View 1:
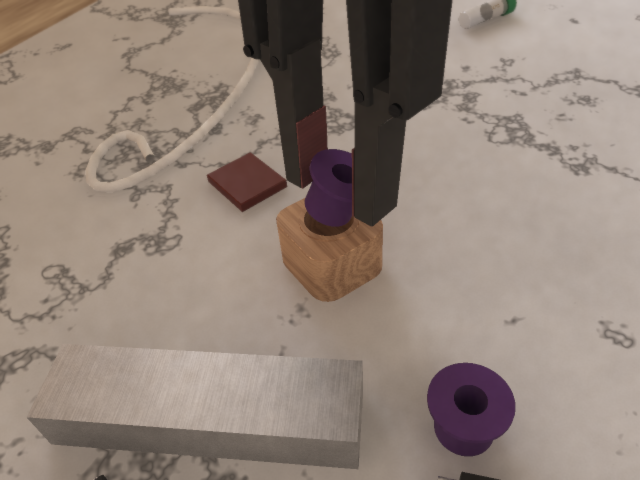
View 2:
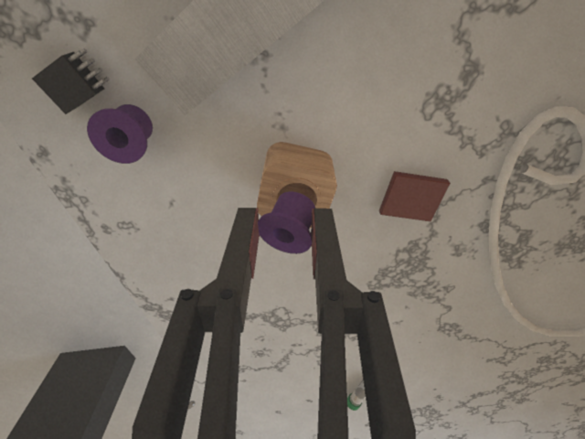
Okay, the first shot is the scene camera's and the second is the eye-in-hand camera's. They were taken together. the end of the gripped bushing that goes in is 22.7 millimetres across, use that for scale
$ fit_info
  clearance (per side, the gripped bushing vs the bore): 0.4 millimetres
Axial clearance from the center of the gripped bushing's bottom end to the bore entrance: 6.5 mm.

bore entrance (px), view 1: [329, 218]
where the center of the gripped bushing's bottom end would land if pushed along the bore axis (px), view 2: [296, 200]
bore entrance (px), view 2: [296, 200]
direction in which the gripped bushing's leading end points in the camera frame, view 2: [0.33, -0.72, 0.61]
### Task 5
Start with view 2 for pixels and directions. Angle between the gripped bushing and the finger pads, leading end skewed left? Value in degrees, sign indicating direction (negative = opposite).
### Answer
-18.4
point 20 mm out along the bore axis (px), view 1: [326, 184]
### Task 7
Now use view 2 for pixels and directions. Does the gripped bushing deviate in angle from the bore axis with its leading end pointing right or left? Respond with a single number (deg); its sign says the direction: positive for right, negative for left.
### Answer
18.5
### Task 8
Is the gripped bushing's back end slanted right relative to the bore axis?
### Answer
no
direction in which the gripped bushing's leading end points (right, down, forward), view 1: [-0.32, 0.63, 0.71]
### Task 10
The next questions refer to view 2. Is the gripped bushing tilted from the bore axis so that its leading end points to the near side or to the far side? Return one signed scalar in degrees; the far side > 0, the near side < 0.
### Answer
-13.4
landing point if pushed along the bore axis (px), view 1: [329, 218]
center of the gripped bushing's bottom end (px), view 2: [296, 206]
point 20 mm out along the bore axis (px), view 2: [296, 220]
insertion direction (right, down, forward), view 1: [0.07, 0.69, 0.72]
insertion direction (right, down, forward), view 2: [0.01, -0.59, 0.80]
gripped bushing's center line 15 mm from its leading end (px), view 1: [339, 184]
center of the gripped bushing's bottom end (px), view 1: [328, 207]
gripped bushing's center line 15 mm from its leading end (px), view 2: [287, 226]
